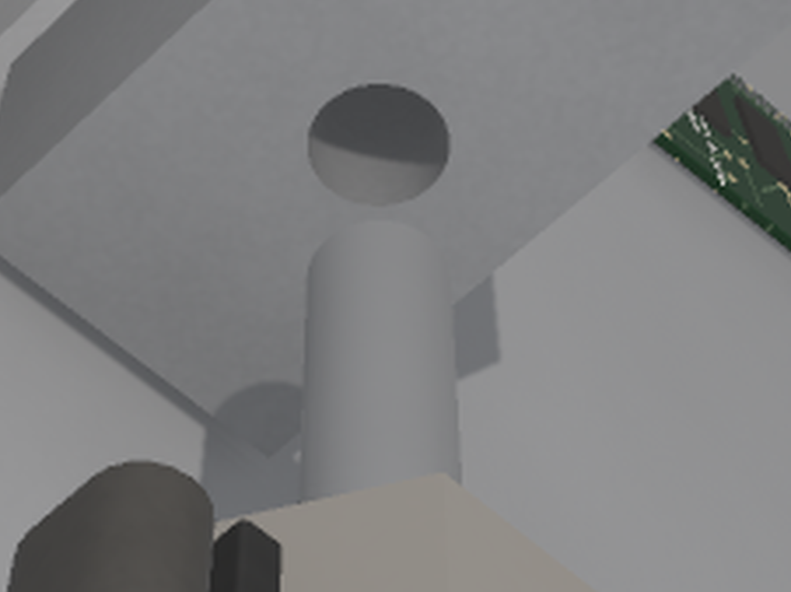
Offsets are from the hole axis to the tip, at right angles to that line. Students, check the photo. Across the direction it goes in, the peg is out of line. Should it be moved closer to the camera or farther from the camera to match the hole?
Farther

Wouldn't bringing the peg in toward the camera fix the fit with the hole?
No

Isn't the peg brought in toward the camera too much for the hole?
Yes
